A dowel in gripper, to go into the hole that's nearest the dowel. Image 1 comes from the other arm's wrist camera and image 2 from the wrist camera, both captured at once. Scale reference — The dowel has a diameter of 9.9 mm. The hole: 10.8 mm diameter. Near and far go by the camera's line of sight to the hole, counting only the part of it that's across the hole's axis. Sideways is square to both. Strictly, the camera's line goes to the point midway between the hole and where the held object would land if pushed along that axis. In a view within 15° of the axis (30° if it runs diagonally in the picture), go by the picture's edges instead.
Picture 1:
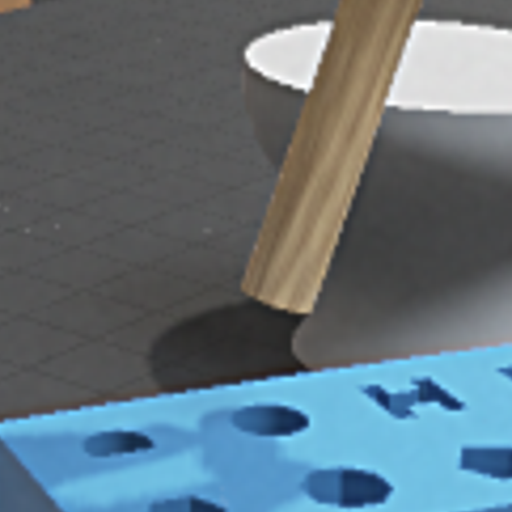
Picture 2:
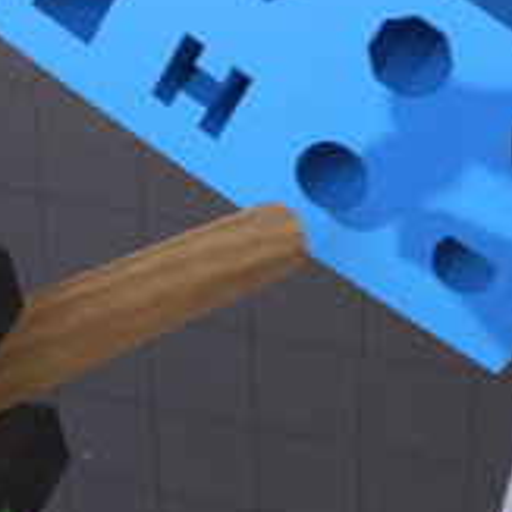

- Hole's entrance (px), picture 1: [270, 420]
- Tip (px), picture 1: [276, 299]
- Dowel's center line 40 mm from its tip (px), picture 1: [375, 18]
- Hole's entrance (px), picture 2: [331, 176]
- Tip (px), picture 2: [275, 238]
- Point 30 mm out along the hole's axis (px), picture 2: [266, 279]
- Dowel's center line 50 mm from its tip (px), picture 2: [14, 351]
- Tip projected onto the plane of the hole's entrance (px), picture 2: [309, 185]
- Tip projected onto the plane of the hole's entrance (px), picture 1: [272, 408]
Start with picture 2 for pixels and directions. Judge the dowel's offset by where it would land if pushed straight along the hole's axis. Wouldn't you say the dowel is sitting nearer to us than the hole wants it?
No
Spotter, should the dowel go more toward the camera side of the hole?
Yes
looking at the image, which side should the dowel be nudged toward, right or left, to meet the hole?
right
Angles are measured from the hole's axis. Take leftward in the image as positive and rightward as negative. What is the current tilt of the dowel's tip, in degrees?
-19°
